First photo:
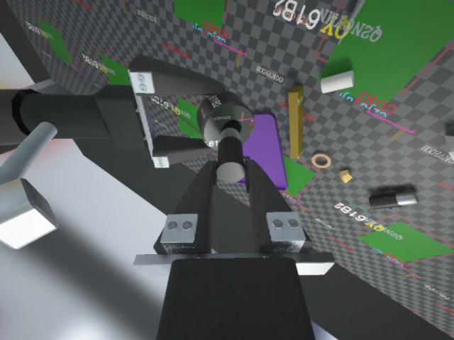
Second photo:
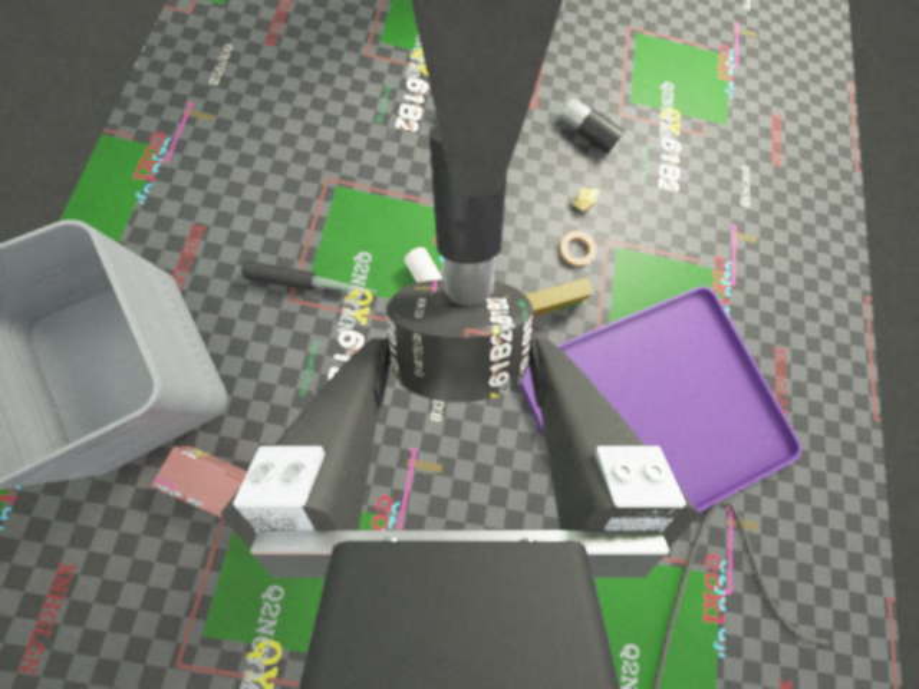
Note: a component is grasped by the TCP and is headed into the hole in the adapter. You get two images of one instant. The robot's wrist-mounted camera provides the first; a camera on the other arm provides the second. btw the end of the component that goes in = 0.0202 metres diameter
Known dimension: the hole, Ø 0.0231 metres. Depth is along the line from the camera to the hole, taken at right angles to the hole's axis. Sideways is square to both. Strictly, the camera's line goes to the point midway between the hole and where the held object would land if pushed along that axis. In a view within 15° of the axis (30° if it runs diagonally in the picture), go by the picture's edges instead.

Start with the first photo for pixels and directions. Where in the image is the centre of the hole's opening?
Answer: [231, 129]
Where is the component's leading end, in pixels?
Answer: [229, 134]
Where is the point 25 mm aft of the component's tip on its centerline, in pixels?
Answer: [230, 147]
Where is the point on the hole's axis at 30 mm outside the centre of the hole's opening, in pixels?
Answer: [241, 145]
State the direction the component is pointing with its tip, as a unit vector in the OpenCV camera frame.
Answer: [0.00, -0.68, 0.73]
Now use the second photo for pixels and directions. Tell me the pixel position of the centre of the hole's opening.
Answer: [457, 296]
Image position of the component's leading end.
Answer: [468, 293]
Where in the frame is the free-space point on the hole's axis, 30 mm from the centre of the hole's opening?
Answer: [457, 224]
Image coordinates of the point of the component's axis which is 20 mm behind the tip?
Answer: [468, 251]
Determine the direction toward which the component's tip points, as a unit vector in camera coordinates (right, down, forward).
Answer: [0.01, 0.69, 0.72]
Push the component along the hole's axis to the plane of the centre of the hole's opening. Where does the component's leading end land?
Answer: [468, 299]
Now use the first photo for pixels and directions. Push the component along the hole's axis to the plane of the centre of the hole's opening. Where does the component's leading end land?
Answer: [229, 133]
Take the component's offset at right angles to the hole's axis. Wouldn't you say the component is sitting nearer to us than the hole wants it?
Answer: No
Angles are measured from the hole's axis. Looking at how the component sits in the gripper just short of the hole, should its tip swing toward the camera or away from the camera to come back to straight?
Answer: Its tip should swing 10° toward the camera.
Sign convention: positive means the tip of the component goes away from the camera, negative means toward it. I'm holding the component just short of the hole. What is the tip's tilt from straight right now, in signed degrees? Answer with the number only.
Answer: 10
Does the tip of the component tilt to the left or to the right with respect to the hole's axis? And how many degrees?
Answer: 15° right
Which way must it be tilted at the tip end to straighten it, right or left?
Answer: left
